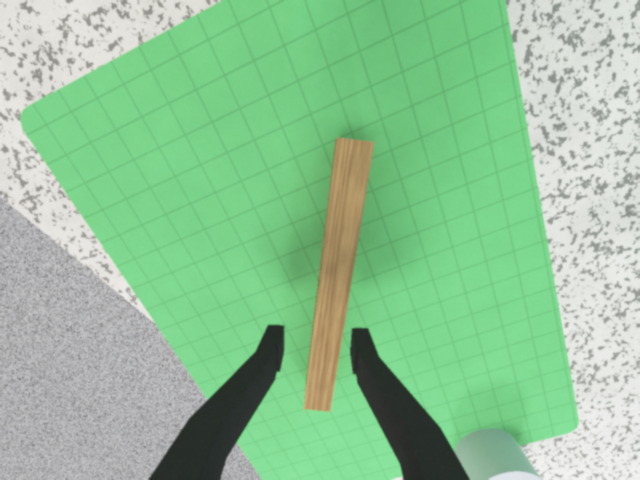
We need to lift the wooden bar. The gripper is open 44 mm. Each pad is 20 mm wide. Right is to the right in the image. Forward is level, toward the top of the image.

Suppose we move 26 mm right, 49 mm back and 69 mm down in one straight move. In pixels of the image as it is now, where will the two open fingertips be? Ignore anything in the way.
(323, 334) and (369, 336)

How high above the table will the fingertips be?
-3 mm

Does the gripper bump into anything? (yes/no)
yes

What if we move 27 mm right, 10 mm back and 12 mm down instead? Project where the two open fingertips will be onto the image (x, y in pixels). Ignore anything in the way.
(324, 339) and (385, 341)

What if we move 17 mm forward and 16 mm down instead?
(287, 302) and (349, 304)

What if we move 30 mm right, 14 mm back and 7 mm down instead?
(329, 348) and (391, 350)

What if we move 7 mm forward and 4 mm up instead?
(283, 332) and (351, 334)
